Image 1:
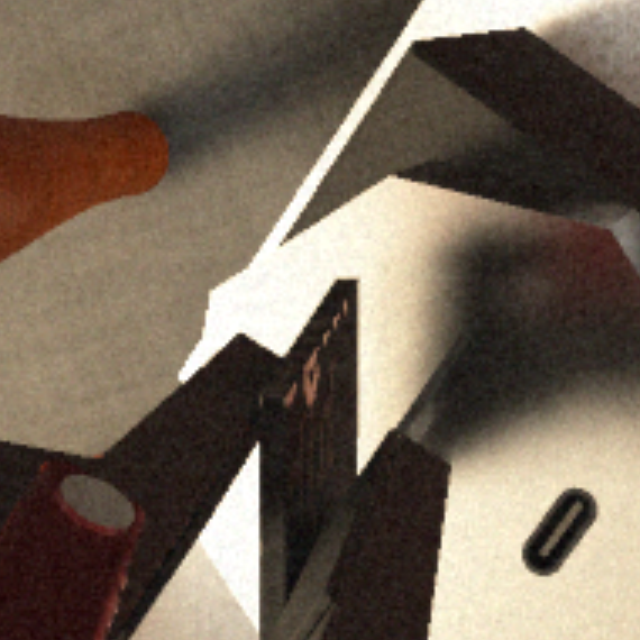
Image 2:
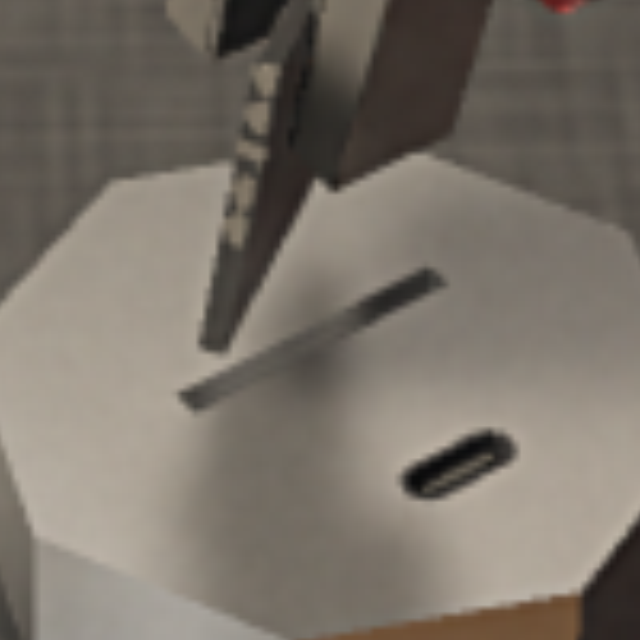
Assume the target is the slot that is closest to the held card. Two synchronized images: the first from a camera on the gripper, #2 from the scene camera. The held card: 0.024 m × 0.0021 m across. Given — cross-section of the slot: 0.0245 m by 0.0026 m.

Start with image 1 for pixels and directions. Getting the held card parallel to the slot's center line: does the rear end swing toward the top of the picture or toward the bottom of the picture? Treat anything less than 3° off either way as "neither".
up
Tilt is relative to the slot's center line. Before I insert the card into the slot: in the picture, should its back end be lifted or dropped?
Lifted
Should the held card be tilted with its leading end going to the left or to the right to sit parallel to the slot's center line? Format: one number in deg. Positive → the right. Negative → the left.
9
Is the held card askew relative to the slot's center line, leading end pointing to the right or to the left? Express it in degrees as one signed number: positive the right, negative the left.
-9
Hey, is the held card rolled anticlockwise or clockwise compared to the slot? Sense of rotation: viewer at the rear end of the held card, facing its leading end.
anticlockwise
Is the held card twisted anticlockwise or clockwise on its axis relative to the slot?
anticlockwise
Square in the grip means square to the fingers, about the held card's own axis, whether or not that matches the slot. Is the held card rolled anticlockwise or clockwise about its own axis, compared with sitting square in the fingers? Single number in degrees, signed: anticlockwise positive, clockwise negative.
32
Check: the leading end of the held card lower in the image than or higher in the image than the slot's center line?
higher
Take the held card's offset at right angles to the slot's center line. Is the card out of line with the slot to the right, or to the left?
left
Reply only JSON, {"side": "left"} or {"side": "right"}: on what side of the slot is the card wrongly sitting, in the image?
{"side": "left"}
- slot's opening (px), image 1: (413, 424)
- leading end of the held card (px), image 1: (347, 400)
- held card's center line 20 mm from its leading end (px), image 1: (304, 484)
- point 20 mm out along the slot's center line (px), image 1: (345, 488)
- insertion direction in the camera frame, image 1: [0.15, -0.12, 0.98]
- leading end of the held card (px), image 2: (267, 246)
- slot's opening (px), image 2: (313, 338)
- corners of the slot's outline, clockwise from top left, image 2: (174, 394), (428, 266), (449, 283), (195, 413)
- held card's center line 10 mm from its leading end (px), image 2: (285, 159)
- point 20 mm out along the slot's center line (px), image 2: (318, 137)
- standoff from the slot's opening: 5.1 mm
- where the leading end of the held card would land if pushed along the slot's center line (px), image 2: (266, 296)
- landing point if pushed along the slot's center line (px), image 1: (364, 387)
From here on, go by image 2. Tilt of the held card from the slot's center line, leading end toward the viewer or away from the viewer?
away
